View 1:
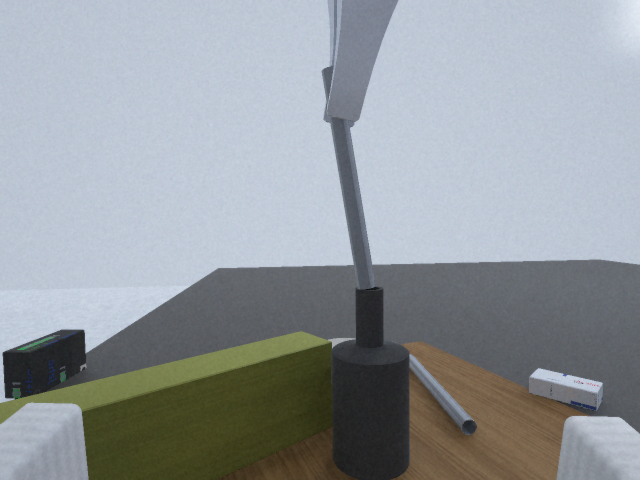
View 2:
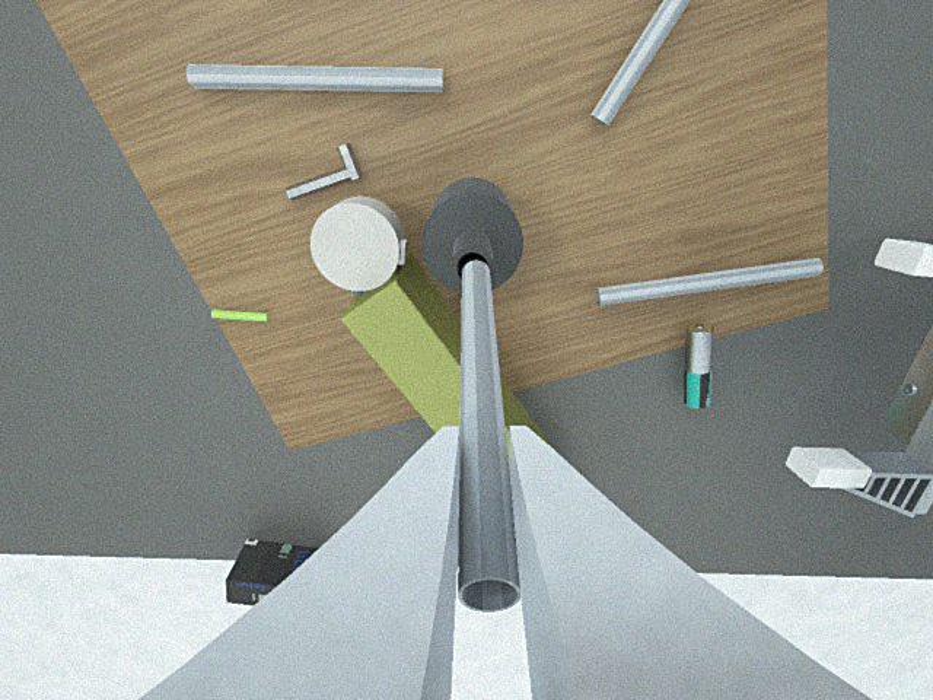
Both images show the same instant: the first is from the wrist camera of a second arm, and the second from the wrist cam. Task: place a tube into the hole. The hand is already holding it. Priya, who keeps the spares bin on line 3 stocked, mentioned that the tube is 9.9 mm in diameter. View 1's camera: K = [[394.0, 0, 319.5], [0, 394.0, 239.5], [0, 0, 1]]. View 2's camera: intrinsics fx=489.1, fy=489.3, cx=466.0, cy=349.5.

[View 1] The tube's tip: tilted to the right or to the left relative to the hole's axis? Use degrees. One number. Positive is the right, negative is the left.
9
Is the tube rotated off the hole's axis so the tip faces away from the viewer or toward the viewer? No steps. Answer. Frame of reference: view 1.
away
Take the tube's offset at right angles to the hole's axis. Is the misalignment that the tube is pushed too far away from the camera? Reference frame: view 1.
No
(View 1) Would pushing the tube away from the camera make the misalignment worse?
No
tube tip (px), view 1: [366, 287]
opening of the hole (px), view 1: [369, 288]
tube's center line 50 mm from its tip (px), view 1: [351, 196]
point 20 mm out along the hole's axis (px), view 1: [369, 252]
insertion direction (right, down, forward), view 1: [0.01, 1.00, 0.05]
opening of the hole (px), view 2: [472, 268]
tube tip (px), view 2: [476, 273]
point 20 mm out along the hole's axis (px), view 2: [472, 284]
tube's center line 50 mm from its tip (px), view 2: [479, 352]
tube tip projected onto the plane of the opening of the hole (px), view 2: [475, 272]
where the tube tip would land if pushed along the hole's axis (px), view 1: [366, 288]
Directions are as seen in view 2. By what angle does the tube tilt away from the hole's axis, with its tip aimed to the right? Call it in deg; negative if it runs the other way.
0
